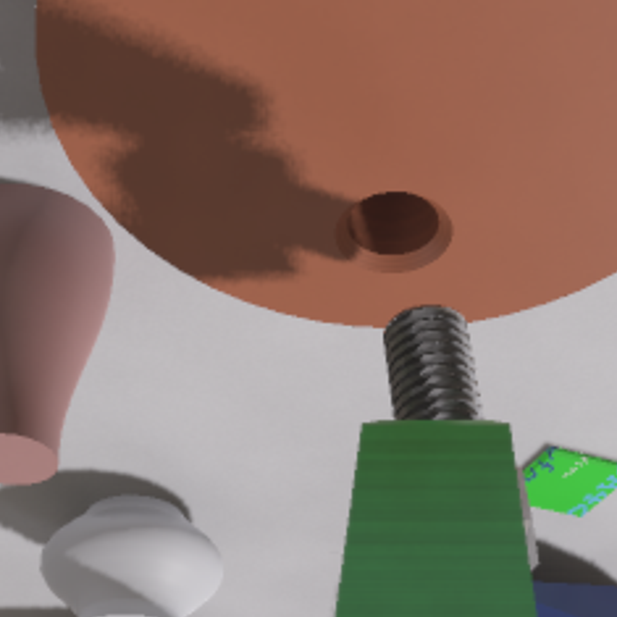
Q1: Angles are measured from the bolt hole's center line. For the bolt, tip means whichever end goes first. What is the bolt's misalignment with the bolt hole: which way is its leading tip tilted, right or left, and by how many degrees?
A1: Left, 4 degrees
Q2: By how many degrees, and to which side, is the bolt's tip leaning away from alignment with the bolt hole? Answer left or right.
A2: 4 degrees, left
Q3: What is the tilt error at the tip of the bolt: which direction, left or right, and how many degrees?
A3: Left, 4°
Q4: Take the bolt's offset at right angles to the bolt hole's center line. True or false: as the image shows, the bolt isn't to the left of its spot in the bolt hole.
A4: True
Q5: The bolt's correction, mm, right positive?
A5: -2.8 mm
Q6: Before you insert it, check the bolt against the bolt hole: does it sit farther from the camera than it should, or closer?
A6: Farther
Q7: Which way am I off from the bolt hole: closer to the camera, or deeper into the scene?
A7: Deeper into the scene.
